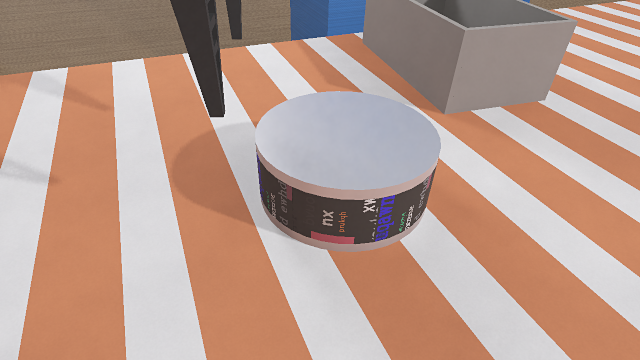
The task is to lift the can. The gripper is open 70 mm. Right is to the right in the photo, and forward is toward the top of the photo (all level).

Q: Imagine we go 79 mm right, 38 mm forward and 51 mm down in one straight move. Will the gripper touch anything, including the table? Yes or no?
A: Yes
